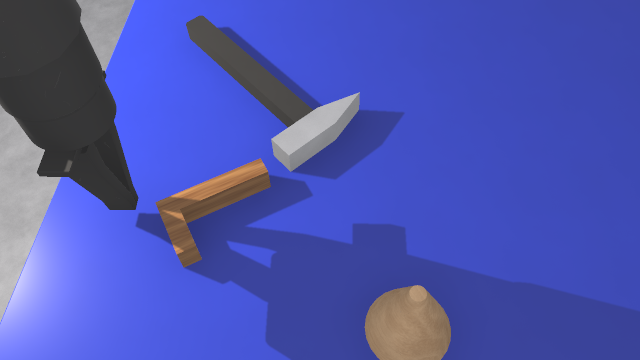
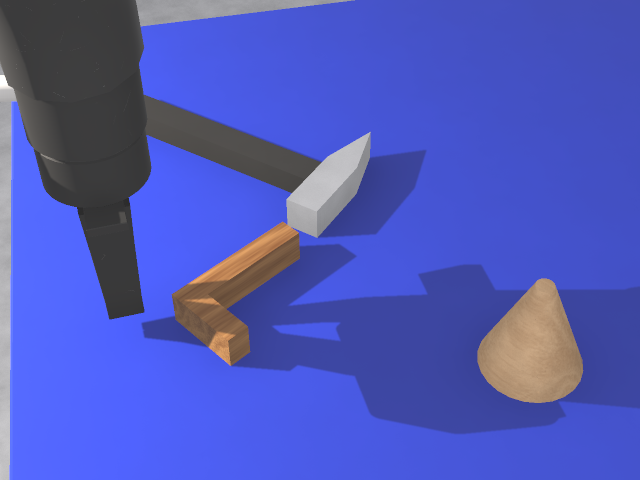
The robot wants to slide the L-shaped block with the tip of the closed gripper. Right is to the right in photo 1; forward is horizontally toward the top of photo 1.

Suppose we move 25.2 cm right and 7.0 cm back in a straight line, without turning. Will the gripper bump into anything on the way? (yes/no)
yes
